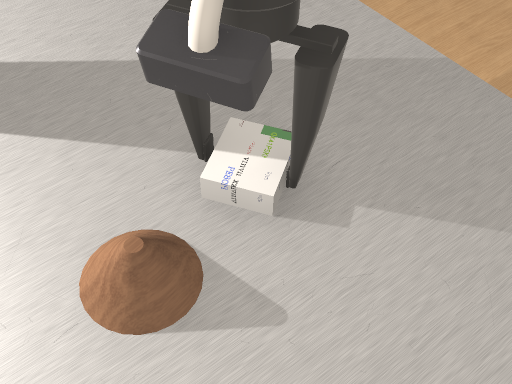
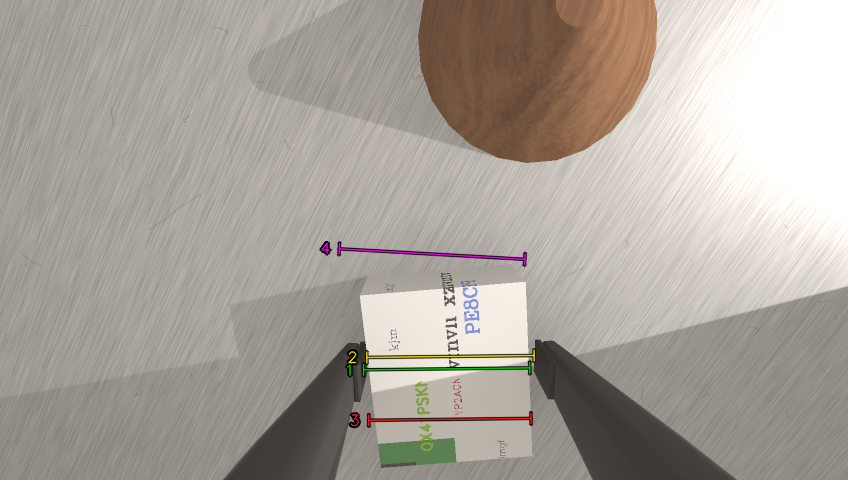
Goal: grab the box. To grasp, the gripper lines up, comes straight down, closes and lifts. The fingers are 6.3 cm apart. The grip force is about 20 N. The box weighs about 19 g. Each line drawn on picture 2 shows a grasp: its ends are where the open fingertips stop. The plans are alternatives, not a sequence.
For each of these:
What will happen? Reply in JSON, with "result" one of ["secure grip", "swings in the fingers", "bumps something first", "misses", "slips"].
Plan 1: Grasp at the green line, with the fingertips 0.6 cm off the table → {"result": "secure grip"}
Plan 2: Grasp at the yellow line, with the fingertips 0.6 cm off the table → {"result": "secure grip"}
